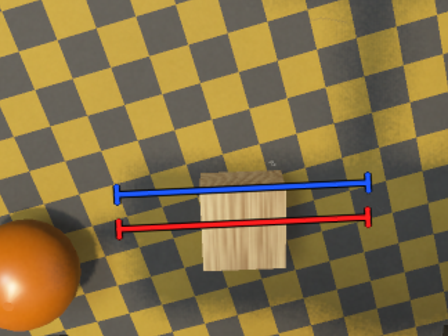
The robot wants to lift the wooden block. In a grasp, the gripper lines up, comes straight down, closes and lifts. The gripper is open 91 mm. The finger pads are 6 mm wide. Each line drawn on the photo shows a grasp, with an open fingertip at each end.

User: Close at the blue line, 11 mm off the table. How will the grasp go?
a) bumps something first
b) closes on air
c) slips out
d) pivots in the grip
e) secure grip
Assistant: e
